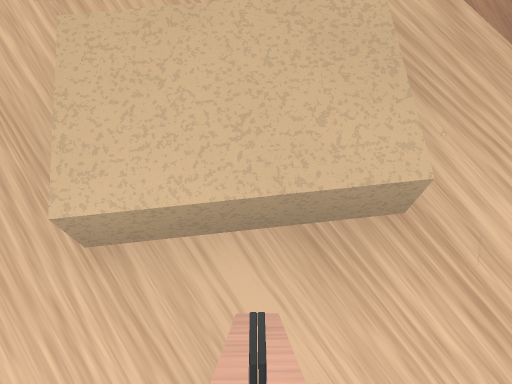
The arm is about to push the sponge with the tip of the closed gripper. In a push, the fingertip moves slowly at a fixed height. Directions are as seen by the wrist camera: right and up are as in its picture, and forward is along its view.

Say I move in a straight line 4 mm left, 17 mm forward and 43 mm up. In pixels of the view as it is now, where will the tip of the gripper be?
[242, 159]

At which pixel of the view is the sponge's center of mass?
[234, 116]

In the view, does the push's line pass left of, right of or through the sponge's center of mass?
Through it

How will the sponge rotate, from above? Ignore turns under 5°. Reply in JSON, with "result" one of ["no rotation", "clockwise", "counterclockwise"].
{"result": "no rotation"}
